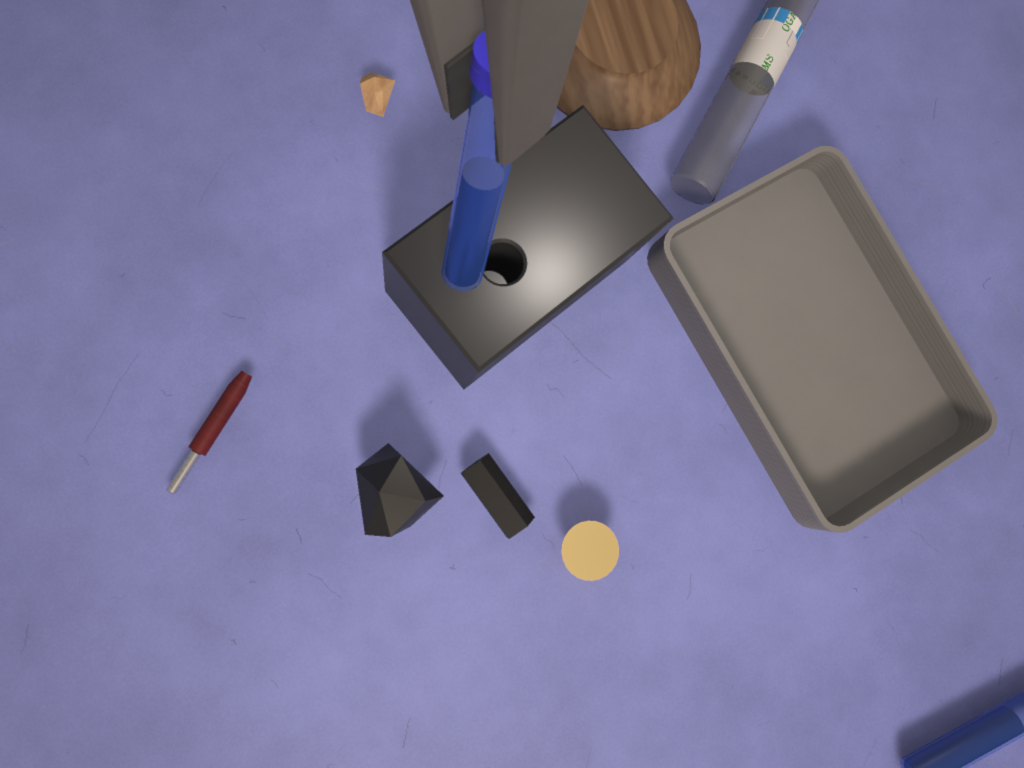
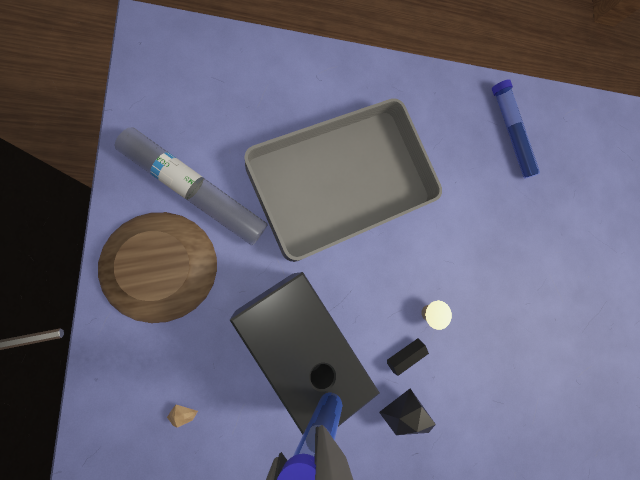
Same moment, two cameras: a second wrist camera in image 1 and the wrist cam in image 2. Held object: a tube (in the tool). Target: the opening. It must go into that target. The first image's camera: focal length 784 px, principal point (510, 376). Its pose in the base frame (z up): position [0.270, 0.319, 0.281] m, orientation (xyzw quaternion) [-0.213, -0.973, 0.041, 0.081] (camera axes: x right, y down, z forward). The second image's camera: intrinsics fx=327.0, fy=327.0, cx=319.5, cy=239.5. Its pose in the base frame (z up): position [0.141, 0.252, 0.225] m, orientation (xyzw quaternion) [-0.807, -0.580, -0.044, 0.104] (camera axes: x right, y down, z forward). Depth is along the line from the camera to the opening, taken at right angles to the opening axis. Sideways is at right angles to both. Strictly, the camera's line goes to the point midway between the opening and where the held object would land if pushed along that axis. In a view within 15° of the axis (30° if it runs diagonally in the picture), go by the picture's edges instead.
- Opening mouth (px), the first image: (502, 262)
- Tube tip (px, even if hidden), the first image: (461, 274)
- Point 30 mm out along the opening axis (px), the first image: (515, 236)
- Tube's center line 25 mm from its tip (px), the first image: (471, 229)
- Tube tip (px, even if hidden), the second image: (330, 404)
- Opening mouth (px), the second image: (322, 377)
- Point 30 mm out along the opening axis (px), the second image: (334, 394)
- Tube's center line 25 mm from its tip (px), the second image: (325, 418)
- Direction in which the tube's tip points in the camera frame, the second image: [0.14, 0.19, 0.97]
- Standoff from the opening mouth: 3.4 mm
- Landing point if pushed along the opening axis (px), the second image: (329, 402)
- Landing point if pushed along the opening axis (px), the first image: (460, 277)

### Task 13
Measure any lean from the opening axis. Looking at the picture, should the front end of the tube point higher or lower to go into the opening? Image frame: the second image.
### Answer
higher

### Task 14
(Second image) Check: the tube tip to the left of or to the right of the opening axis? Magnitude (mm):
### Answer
Right, 4.2 mm

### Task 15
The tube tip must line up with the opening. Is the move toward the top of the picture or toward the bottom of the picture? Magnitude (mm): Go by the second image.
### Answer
Up, 14.8 mm

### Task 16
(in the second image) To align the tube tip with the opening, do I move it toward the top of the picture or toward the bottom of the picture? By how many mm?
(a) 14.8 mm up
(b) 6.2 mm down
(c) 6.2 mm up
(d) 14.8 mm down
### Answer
a
